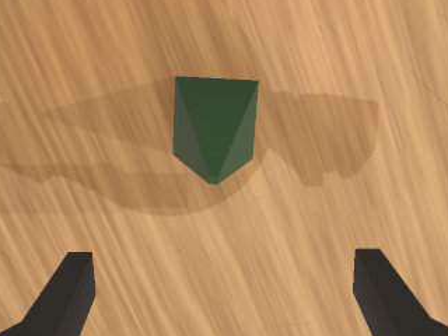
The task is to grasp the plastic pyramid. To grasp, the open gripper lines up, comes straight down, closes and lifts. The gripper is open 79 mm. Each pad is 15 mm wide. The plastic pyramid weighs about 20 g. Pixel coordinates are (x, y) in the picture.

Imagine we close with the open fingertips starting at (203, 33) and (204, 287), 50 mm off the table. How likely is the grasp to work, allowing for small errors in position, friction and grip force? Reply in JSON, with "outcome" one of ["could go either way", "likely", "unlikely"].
{"outcome": "likely"}
